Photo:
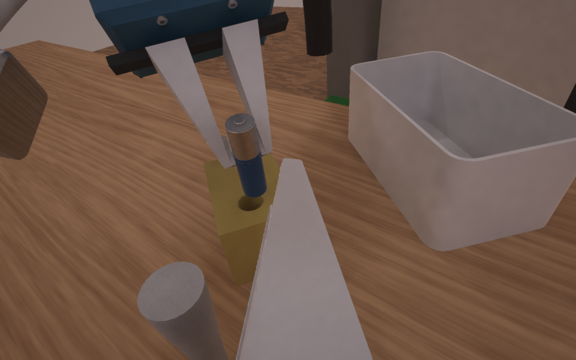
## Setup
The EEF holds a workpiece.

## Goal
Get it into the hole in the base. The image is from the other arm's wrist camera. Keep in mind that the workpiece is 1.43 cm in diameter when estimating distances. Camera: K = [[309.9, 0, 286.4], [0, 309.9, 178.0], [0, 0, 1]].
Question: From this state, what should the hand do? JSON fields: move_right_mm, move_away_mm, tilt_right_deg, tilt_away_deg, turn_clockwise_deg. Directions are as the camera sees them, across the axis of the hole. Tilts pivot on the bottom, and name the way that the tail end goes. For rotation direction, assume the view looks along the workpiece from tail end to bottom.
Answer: {"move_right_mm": -4.3, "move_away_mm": 0.4, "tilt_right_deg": 1, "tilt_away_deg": 11, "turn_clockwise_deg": 0}
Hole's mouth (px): [250, 201]
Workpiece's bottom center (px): [255, 188]
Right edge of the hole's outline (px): [263, 198]
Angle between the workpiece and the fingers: 54°
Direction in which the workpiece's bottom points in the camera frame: [0.07, 0.64, 0.76]
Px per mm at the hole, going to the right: 1.6
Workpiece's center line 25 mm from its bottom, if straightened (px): [247, 153]
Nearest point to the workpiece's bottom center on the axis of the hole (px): [247, 189]
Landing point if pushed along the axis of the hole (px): [257, 200]
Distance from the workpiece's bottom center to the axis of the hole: 4.4 mm
